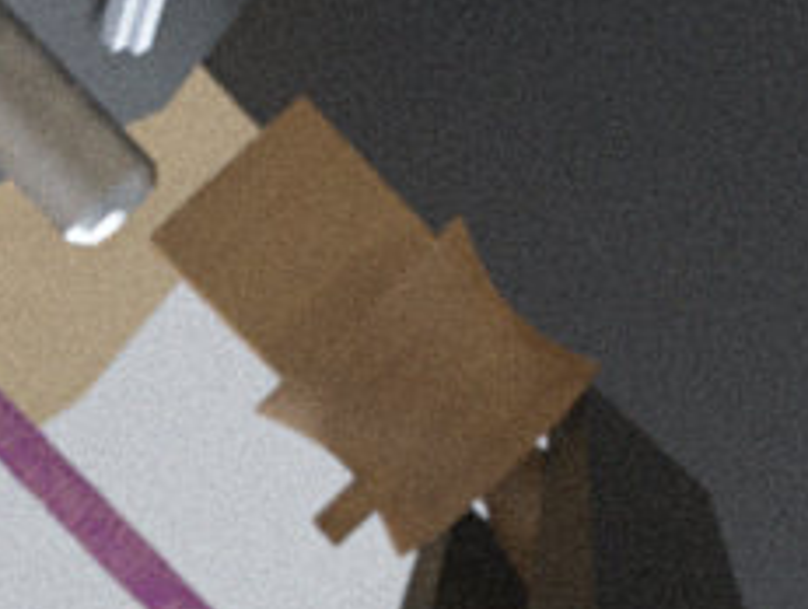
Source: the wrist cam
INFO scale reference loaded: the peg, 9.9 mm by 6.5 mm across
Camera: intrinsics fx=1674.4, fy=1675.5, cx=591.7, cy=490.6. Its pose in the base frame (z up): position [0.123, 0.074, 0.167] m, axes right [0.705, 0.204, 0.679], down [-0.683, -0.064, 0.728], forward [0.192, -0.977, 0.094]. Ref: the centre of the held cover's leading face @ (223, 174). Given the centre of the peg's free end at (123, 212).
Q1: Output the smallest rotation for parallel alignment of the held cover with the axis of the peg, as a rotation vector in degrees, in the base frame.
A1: [-6, -2, 0]
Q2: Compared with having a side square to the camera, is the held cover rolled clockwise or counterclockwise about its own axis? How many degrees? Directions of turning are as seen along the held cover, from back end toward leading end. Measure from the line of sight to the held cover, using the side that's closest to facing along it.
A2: 5 degrees clockwise
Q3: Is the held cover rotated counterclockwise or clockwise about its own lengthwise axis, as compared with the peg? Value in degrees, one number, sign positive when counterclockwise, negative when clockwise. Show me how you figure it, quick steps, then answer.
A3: Across its leading end, its midline runs from (148, 244) to (298, 105)
Matched to the peg, that would run from (148, 243) to (297, 107)
So it's rolled about 7° counterclockwise
Answer: 7
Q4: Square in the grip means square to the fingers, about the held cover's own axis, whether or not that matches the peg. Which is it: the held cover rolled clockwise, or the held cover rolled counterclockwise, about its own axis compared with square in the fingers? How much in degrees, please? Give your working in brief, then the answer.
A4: Across its leading end, its midline runs from (148, 244) to (298, 105)
Square in the fingers, that would run from (156, 241) to (294, 104)
So it's rolled about 24° clockwise
Answer: 24 degrees clockwise
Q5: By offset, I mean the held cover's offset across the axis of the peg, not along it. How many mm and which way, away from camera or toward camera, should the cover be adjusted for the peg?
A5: 7.2 mm toward the camera.
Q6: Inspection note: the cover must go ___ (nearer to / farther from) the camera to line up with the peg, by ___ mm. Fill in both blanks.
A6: Nearer to, 7.2 mm
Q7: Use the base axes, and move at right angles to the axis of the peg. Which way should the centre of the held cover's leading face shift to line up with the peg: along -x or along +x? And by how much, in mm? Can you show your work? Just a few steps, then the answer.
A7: Move right ≈ -8.5 mm, along [0.99, 0.13, 0.00]
Move to the far side ≈ -7.2 mm, along [0.13, -0.99, 0.00]
x: -8.5 × 0.99 + -7.2 × 0.13 = -9.4 mm
Answer: 9.4 mm -x
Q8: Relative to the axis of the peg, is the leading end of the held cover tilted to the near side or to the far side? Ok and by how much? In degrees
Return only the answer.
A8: 7 degrees to the near side
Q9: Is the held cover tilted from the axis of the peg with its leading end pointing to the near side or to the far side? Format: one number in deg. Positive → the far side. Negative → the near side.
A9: -7
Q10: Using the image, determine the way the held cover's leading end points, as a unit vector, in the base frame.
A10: [-0.03, 0.11, -0.99]
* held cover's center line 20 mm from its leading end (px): (382, 339)
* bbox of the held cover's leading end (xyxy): [145, 91, 302, 250]
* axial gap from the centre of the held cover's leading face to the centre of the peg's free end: 1.8 mm
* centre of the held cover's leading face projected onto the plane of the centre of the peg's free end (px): (209, 158)
